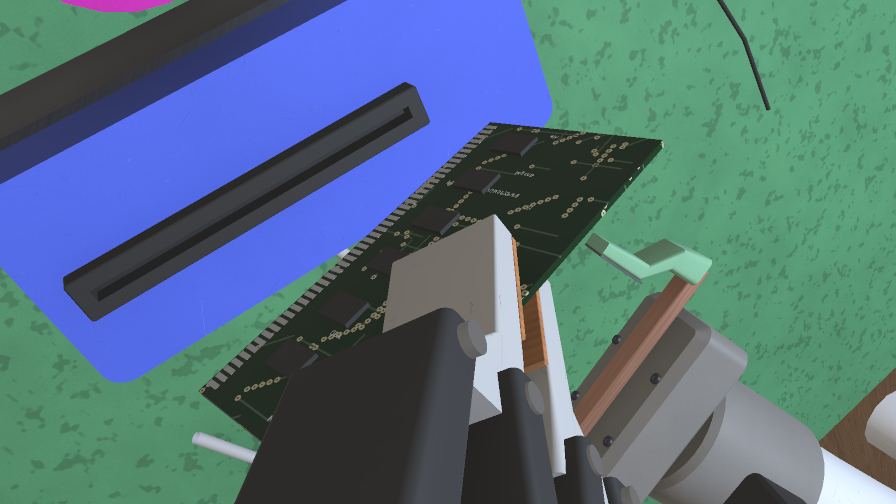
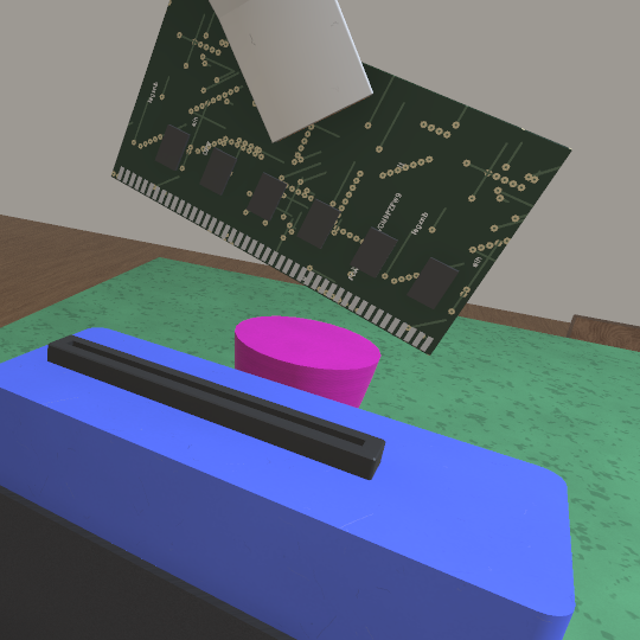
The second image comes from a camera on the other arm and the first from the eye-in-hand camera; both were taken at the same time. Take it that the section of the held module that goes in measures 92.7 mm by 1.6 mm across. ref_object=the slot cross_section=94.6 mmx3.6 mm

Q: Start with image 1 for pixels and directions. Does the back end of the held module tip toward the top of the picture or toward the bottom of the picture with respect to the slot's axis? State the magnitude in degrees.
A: 6 deg up

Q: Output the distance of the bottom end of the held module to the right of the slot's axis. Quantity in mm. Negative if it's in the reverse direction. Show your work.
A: Leading end at [363, 242], slot at [261, 199]
Gap along the axis ≈ 41.4 mm
Pushed straight in, it lands at [309, 186]
Its miss has a component of 49.4 px to the right
Scale that way ≈ 3.75 px/mm
Offset = 49.4 / 3.75 = 13.2 mm
Final answer: 13.2

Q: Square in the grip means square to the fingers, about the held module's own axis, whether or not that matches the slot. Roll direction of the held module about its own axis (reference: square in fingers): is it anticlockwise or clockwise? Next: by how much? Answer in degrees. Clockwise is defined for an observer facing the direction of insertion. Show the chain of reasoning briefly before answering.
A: Across its leading end, its midline runs from [209, 384] to [484, 130]
Square in the fingers, that would run from [237, 409] to [469, 100]
So it's rolled about 12° clockwise
Final answer: 12 deg clockwise

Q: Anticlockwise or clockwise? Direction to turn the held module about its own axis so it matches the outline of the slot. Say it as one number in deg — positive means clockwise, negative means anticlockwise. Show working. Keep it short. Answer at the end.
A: Across its leading end, its midline runs from [209, 384] to [484, 130]
Matched to the slot, that would run from [205, 379] to [486, 134]
So it's rolled about 2° anticlockwise
Final answer: 2

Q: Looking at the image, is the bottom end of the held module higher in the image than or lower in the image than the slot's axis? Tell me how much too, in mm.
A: 1.4 mm higher

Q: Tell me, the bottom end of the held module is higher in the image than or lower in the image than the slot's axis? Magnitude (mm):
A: 1.4 mm higher
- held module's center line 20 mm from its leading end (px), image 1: [421, 261]
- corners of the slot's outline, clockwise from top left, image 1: [91, 290], [406, 107], [411, 118], [100, 300]
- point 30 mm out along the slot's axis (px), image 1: [292, 240]
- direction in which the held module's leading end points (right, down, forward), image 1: [-0.68, -0.21, 0.70]
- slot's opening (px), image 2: [198, 386]
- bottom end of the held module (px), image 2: [255, 257]
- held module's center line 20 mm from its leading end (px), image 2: [291, 183]
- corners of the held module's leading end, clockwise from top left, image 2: [117, 180], [120, 179], [421, 348], [420, 350]
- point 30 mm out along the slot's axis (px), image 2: [211, 286]
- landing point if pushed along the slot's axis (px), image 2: [232, 404]
